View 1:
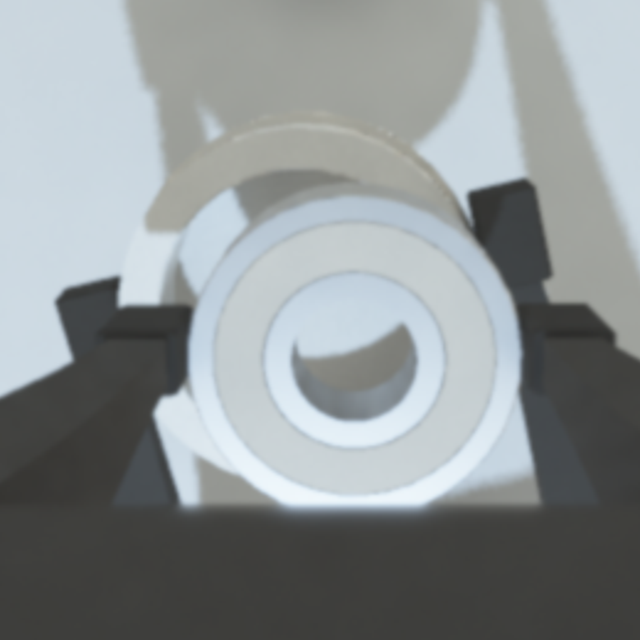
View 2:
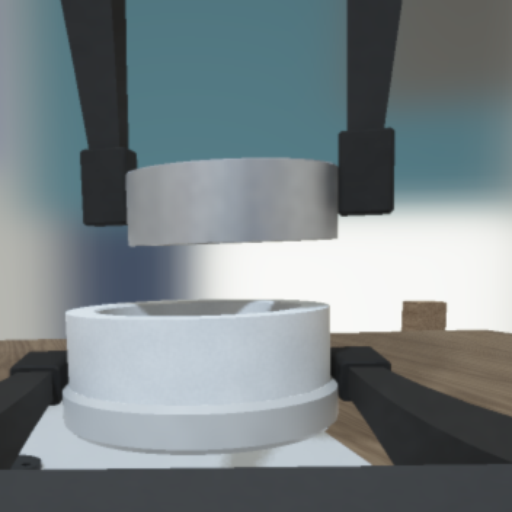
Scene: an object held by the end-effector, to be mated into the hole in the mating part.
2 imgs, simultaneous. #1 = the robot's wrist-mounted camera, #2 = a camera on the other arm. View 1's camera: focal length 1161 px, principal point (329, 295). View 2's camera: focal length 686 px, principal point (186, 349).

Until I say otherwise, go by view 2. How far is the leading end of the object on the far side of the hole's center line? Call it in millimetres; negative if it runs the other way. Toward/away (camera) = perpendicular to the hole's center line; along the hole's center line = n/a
-2
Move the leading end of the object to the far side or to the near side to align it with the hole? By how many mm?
far side, 2 mm
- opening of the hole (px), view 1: (301, 312)
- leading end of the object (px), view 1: (354, 335)
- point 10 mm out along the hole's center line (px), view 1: (298, 327)
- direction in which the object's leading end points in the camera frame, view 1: [0.02, -0.20, 0.98]
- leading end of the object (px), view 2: (232, 242)
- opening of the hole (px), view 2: (197, 307)
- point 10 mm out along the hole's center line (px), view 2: (196, 259)
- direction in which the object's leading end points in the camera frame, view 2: [0.03, 0.99, 0.14]
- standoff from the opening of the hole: 13 mm
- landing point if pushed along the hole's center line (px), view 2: (233, 307)
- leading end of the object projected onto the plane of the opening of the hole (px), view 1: (354, 315)
